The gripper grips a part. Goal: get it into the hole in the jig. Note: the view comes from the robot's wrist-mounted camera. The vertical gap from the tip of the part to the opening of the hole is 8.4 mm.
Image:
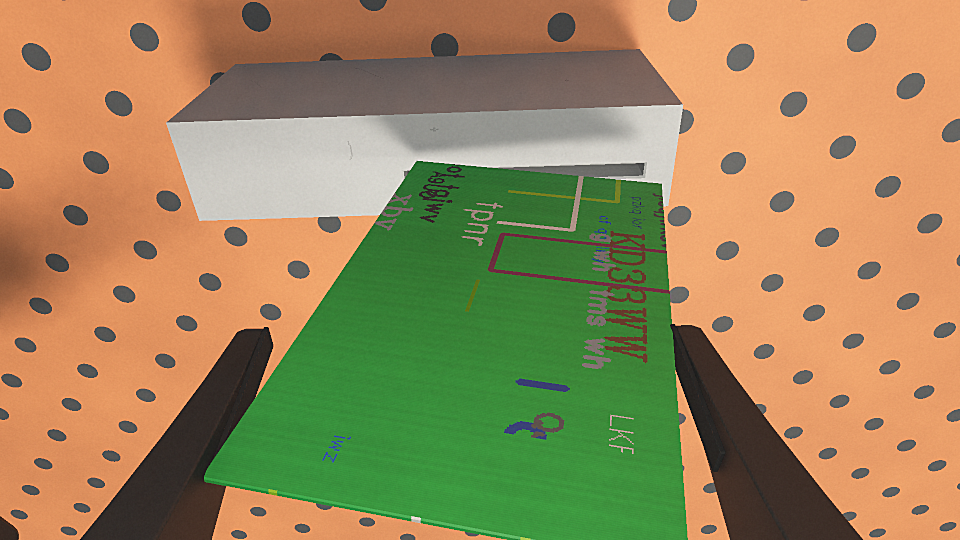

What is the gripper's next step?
Swing the part's back end 11.3 deg right, pivoting on its tip. Roll it 2.5 deg counterclockwise, as seen from its back end. Move the part 2.6 mm left and 3.8 mm away from the camera. Then push it straight in.
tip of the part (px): (535, 173)
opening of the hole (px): (523, 174)
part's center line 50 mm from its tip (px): (492, 315)
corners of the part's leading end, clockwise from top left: (422, 160), (655, 182), (654, 186), (423, 164)
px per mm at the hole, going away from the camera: 3.9
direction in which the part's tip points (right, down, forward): [0.20, -0.57, 0.80]
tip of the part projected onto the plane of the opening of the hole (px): (532, 157)
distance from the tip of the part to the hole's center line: 4.6 mm
